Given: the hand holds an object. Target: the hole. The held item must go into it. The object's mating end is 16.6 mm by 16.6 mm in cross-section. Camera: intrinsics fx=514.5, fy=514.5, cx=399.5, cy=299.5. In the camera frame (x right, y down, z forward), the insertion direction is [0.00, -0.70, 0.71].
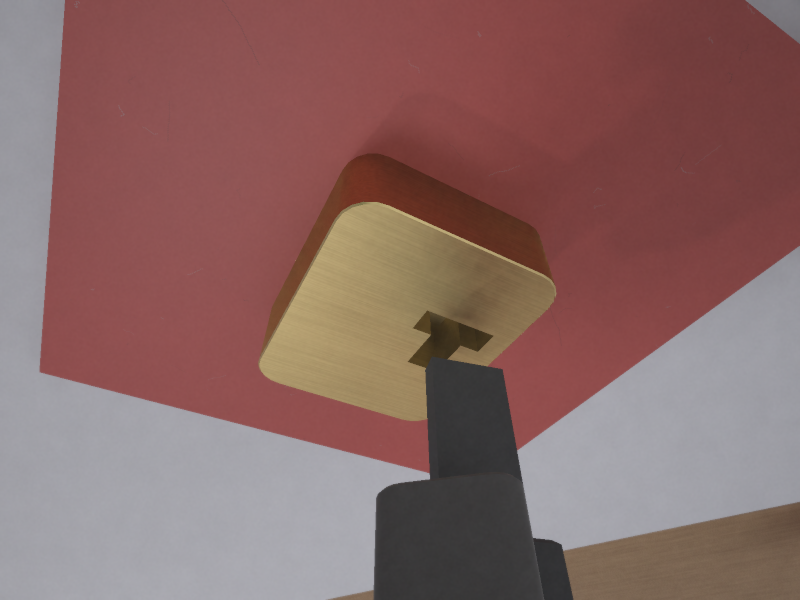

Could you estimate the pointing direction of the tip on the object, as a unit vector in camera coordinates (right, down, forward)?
[0.00, -0.70, 0.71]
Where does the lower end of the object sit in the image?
(455, 384)
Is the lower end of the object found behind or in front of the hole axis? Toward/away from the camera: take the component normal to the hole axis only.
behind
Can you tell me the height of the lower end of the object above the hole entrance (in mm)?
10.2
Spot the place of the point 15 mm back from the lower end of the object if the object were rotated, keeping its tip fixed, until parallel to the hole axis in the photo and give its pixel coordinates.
(460, 442)
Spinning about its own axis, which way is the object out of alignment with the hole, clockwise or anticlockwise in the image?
It's out anticlockwise.
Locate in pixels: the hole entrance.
(440, 346)
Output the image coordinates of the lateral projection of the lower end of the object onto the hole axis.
(443, 380)
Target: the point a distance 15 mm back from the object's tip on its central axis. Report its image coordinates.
(460, 442)
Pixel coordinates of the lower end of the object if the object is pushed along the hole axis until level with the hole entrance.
(451, 350)
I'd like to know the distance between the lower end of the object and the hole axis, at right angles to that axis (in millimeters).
3.3
